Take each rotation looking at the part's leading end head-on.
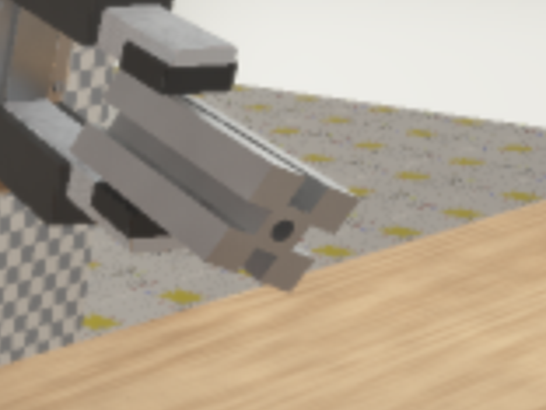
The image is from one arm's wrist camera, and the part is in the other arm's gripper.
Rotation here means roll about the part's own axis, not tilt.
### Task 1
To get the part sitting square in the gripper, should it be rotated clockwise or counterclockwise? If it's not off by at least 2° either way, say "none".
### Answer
counterclockwise
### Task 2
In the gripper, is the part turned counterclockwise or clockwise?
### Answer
clockwise
